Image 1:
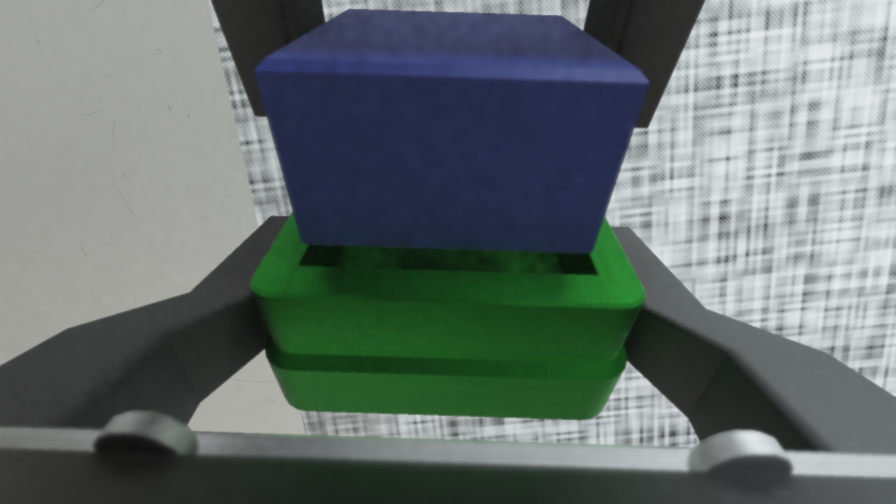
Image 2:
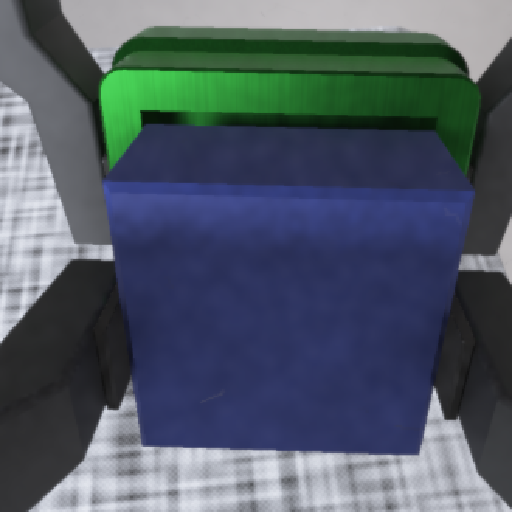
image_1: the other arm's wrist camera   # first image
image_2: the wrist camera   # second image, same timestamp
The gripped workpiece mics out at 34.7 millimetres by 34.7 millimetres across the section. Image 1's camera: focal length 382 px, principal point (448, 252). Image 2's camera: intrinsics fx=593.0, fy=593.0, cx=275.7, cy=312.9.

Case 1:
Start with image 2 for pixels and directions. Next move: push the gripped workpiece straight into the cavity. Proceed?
Yes. It's lined up and straight, so guide it straight in.

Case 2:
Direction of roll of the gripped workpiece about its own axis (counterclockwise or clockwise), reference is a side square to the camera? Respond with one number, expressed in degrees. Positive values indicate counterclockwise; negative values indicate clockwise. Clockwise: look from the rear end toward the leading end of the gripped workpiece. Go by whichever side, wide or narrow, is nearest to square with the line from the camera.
0

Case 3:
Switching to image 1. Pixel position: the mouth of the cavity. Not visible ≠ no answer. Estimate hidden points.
(450, 193)

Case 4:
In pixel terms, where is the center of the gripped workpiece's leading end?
(449, 183)

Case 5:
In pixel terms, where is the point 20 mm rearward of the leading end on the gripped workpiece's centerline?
(453, 38)

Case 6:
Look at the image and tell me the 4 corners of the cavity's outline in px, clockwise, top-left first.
(358, 143), (545, 149), (599, 275), (297, 265)

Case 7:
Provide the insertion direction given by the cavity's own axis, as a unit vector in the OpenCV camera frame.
[-0.02, 0.78, 0.63]

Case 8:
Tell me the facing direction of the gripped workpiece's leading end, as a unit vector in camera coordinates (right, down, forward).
[-0.02, 0.78, 0.63]

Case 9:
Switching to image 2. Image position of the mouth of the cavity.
(284, 247)

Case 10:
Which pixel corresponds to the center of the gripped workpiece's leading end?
(286, 253)

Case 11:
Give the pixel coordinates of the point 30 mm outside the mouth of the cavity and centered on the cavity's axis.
(279, 386)

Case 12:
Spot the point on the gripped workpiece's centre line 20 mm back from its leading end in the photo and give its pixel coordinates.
(283, 338)

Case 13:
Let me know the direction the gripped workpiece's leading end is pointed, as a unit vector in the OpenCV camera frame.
[0.03, -0.55, 0.84]

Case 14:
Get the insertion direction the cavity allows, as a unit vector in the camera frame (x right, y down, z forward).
[0.03, -0.55, 0.84]

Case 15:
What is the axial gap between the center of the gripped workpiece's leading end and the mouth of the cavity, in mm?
1.9 mm

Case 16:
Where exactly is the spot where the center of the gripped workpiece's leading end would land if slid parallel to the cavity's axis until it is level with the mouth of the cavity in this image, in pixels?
(286, 247)

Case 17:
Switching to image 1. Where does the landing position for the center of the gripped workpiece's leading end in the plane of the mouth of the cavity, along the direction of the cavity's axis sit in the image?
(449, 194)
